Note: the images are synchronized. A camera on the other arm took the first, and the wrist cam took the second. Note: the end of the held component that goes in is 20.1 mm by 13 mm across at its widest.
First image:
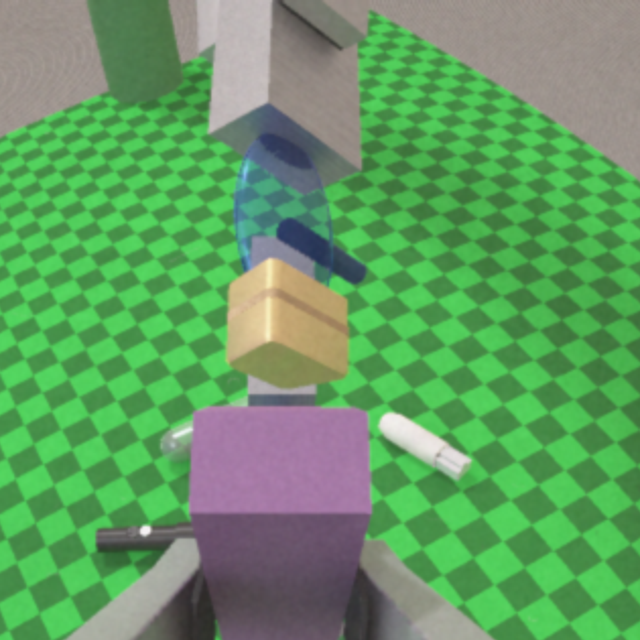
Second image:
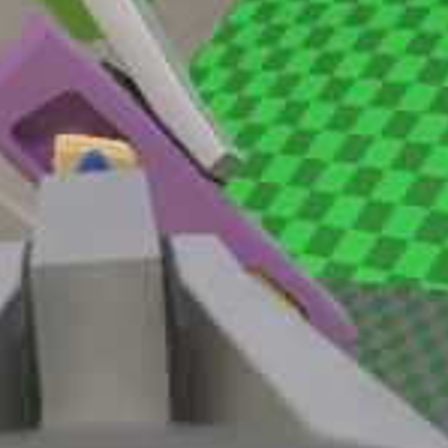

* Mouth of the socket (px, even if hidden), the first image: (281,463)
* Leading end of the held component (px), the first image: (283,368)
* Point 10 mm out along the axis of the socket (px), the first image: (281,405)
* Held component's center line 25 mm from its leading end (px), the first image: (285,238)
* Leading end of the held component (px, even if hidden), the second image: (96,188)
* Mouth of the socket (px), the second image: (76,144)
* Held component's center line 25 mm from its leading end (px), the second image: (98,227)
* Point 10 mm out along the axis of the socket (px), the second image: (81,161)
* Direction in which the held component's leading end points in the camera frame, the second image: [-0.06, -0.33, 0.94]
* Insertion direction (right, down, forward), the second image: [-0.15, -0.41, 0.90]
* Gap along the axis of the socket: 18.4 mm
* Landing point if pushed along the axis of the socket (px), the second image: (86,155)
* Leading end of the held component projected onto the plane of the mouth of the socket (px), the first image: (283,470)

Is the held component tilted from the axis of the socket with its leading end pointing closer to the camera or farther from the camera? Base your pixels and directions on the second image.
Farther

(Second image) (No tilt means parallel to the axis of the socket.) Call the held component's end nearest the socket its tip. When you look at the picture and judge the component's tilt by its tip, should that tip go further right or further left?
The tip should go further left.

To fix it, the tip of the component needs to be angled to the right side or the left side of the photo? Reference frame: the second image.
It needs to be angled to the left side.

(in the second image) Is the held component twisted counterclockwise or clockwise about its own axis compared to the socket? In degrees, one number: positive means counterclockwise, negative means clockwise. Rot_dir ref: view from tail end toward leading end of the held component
-40.7

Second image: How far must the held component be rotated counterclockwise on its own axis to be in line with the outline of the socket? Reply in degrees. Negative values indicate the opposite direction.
40.7

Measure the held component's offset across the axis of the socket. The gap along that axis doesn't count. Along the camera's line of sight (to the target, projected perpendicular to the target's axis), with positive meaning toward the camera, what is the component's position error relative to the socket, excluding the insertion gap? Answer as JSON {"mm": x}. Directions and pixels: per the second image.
{"mm": -2.7}
